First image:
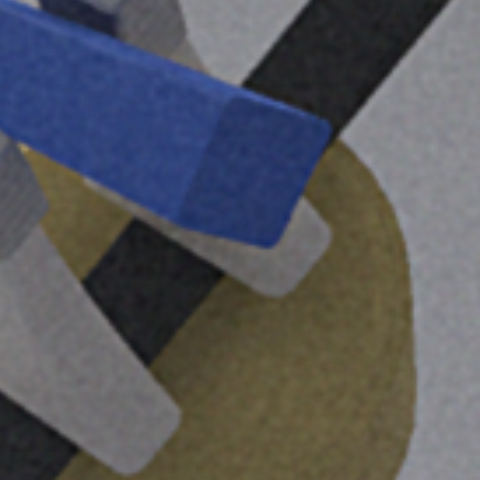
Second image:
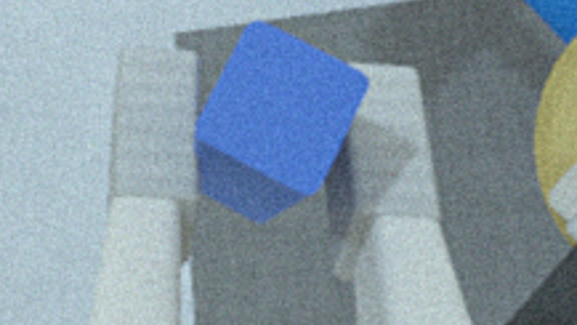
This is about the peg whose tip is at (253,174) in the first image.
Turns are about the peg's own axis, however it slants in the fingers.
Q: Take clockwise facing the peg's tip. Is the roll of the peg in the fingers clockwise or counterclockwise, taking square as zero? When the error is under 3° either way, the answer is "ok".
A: Counterclockwise

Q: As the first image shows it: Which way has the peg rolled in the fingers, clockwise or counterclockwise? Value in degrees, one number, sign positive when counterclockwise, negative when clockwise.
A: 24
